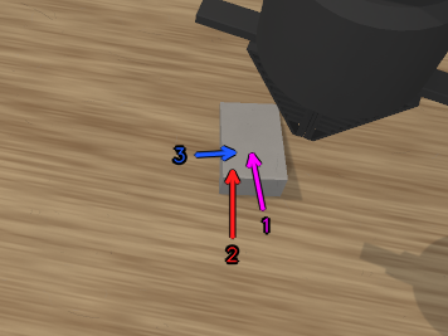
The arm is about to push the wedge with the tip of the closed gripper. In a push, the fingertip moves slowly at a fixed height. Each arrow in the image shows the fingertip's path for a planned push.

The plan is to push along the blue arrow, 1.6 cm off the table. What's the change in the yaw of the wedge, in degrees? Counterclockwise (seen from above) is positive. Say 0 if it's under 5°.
0
